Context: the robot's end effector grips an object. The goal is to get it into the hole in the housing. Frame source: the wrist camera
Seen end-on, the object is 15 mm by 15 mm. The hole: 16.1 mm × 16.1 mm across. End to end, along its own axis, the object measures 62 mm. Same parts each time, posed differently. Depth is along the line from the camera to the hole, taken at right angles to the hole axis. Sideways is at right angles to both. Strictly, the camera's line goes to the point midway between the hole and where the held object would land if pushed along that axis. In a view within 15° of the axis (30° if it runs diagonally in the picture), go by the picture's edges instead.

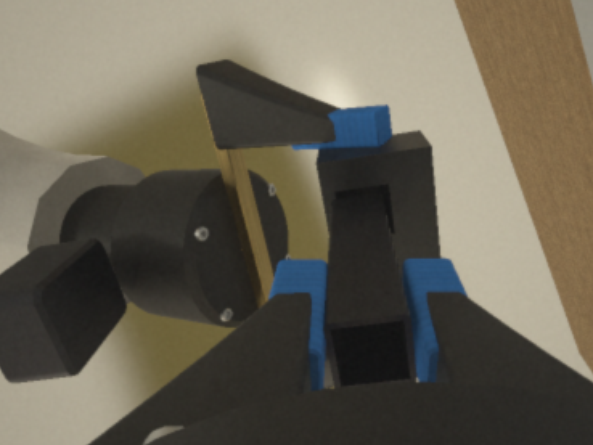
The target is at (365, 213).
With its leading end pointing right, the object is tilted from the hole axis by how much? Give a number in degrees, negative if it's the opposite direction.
0
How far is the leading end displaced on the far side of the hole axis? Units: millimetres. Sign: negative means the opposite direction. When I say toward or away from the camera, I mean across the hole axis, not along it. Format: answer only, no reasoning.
1
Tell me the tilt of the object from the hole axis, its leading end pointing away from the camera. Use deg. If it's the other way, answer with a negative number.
0
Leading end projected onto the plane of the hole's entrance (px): (359, 216)
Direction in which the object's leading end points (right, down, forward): [0.00, -0.40, 0.92]

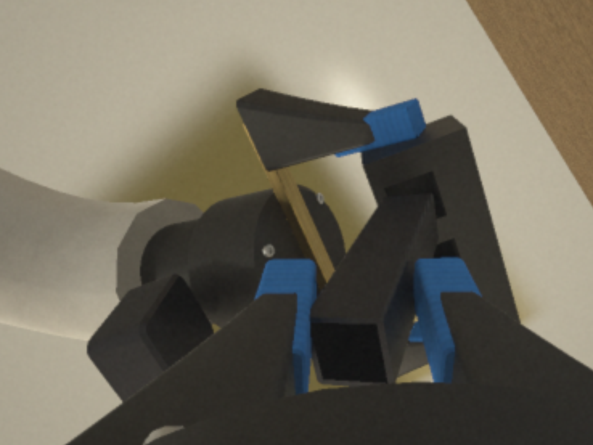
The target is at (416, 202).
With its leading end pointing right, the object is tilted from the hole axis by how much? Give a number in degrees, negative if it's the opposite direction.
17
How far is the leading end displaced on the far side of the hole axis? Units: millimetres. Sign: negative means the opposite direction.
-2
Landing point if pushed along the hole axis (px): (404, 201)
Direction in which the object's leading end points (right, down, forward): [0.30, -0.41, 0.86]

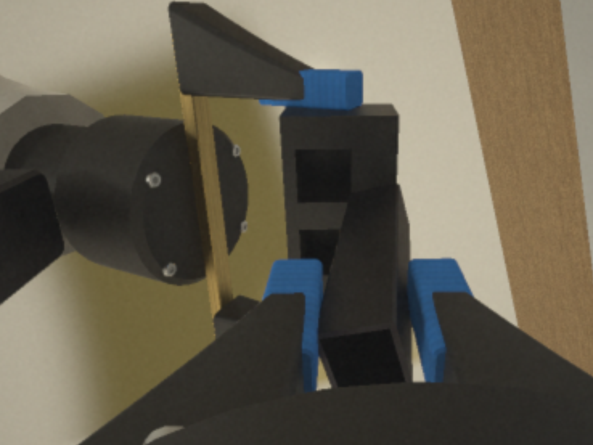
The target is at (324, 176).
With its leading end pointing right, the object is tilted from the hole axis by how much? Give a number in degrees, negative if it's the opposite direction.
7
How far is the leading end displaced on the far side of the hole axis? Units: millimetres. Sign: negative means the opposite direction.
11
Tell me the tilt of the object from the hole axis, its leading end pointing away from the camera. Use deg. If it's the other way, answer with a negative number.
-4
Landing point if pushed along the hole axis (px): (379, 207)
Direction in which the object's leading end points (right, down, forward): [0.11, -0.47, 0.88]

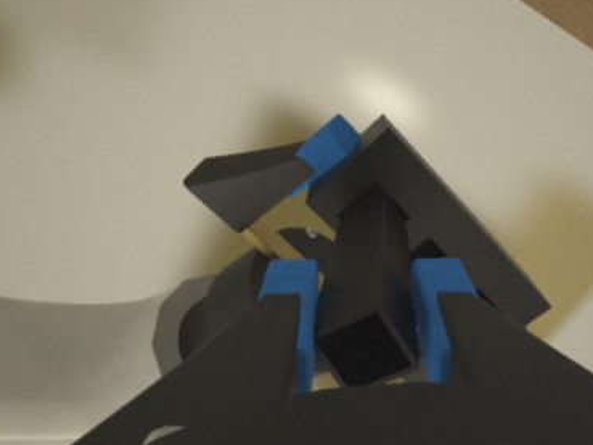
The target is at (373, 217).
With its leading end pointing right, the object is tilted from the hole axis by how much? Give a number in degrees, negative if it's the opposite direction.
5
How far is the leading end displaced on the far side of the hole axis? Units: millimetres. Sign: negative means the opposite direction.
0
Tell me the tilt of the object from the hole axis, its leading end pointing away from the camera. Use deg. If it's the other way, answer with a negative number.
1
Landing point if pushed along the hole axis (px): (373, 217)
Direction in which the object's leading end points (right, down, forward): [0.09, -0.39, 0.92]

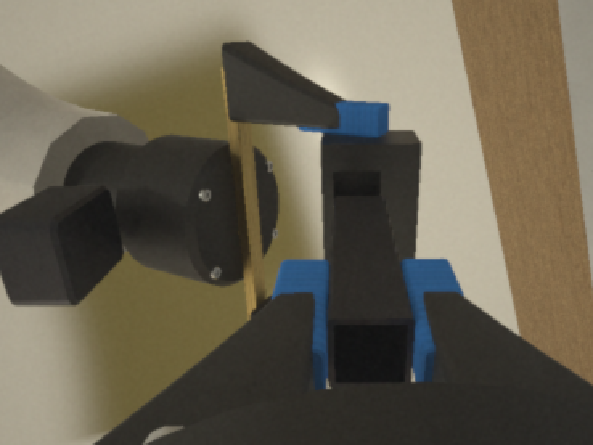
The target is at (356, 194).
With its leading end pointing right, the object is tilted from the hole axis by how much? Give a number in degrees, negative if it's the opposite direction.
0
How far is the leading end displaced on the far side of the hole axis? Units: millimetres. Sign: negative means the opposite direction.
0
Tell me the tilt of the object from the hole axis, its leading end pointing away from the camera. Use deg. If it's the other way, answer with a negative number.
0
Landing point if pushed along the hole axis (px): (356, 194)
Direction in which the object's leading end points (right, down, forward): [0.00, -0.40, 0.92]
